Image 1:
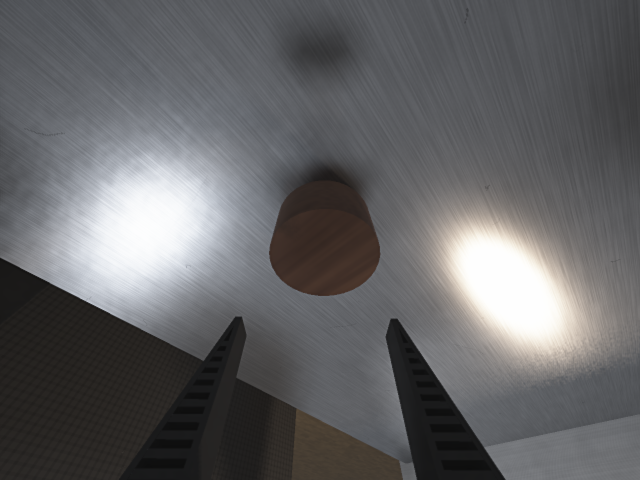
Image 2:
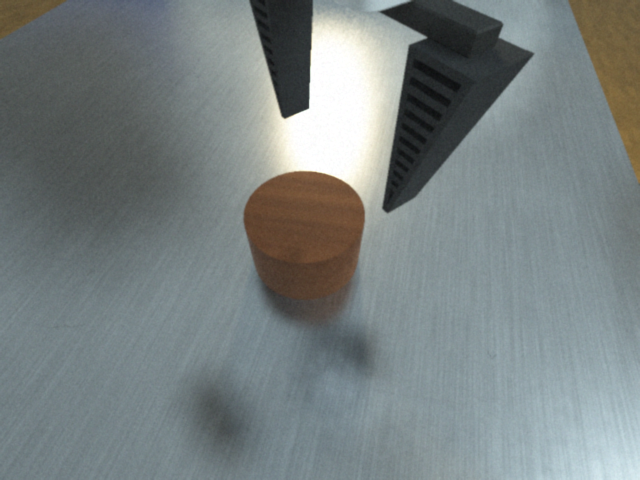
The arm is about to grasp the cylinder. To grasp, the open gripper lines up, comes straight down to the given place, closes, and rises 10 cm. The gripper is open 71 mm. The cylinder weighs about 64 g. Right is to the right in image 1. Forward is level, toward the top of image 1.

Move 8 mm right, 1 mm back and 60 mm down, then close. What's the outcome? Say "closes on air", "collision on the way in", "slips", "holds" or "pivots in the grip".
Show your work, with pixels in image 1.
Open fingertips: (278, 252) and (380, 254)
Their height above the table: 8 mm
Way in: clear.
The fingers overlap it by 28 mm from their tips.
Width at the pads: 57 mm
Once gripped, the pads press on it about 20° from head-on.
Weight: about 64 g
Center of mass: (324, 239), 19 mm horizontally from the middle of where it's gripped
The pads can hold that.
Answer: holds
